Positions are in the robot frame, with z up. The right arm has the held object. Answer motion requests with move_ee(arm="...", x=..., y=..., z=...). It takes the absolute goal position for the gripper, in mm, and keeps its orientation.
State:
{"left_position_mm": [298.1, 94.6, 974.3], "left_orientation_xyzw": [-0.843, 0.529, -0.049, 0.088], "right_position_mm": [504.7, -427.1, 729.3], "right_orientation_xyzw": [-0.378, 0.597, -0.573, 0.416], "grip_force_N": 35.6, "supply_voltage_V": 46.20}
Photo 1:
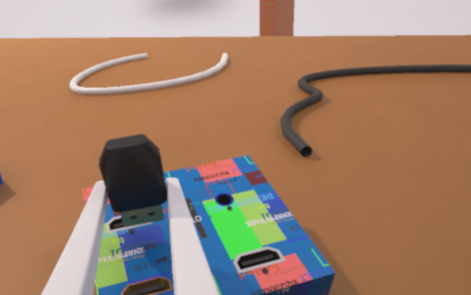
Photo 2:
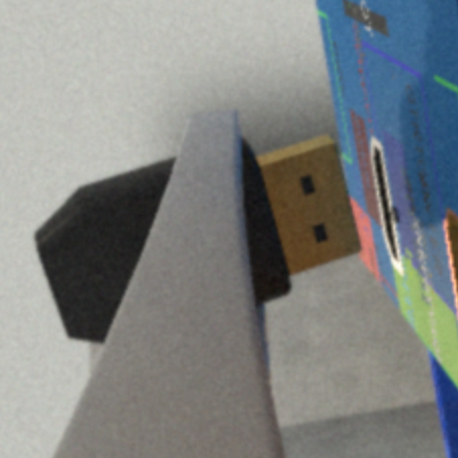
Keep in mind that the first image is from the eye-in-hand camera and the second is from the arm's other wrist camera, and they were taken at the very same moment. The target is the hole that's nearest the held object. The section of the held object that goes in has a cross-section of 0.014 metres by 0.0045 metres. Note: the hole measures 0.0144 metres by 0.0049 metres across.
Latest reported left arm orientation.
[-0.843, 0.529, -0.049, 0.088]
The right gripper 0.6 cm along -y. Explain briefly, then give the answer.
Now at [504.7, -427.1, 729.3]
Move by [0.0, -6.0, 0.0]
x: 504.7 + 0.0 = 504.7
y: -427.1 - 6.0 = -433.1
z: 729.3 + 0.0 = 729.3
So: move_ee(arm="right", x=504.7, y=-433.1, z=729.3)
